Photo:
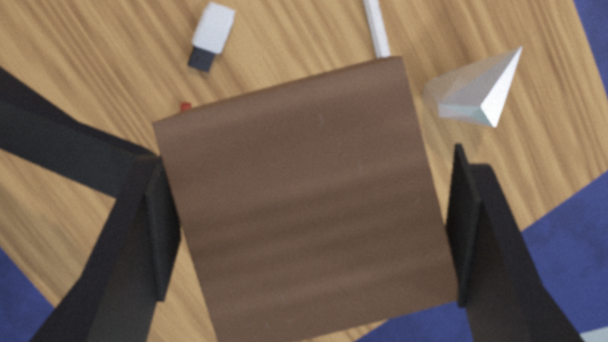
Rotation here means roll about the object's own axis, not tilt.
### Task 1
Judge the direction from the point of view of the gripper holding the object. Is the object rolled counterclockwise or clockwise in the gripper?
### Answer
Counterclockwise
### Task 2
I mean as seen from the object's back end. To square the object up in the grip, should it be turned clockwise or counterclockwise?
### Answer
Clockwise
